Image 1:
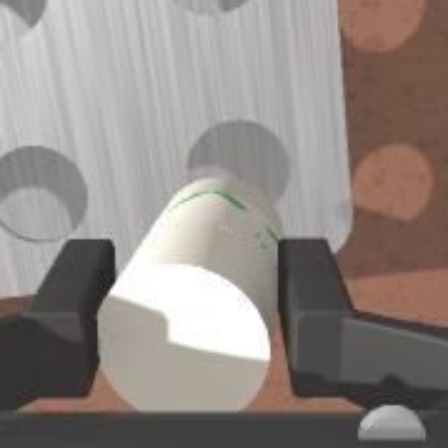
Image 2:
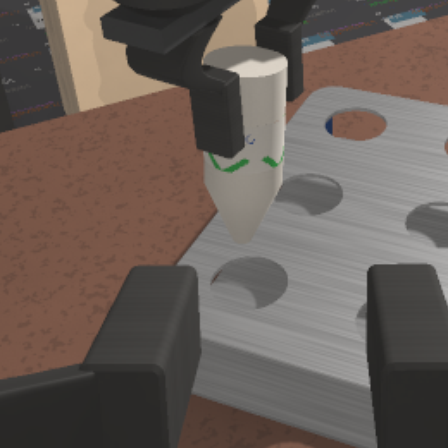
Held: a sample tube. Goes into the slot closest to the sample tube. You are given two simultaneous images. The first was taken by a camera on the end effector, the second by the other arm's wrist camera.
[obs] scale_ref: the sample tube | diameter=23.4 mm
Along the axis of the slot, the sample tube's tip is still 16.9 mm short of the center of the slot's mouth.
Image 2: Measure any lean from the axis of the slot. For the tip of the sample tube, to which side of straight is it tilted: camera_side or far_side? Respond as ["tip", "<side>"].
["tip", "camera_side"]

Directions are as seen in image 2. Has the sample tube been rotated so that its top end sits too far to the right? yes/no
yes

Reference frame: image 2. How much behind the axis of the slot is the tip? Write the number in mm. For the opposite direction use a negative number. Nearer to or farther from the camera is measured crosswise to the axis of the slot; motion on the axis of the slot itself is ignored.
1.9

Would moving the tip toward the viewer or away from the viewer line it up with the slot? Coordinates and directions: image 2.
Toward
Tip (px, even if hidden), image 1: [235, 201]
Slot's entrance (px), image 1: [238, 171]
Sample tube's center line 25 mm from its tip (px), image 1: [218, 245]
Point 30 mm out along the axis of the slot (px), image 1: [242, 215]
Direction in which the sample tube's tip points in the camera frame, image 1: [0.16, -0.27, 0.95]
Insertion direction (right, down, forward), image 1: [0.01, -0.28, 0.96]
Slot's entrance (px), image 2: [249, 282]
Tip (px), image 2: [242, 238]
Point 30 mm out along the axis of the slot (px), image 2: [241, 209]
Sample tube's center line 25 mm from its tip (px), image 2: [243, 168]
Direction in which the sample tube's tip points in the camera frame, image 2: [-0.05, 0.87, 0.48]
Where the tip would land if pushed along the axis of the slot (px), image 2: [246, 278]
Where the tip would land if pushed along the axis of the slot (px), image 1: [233, 178]
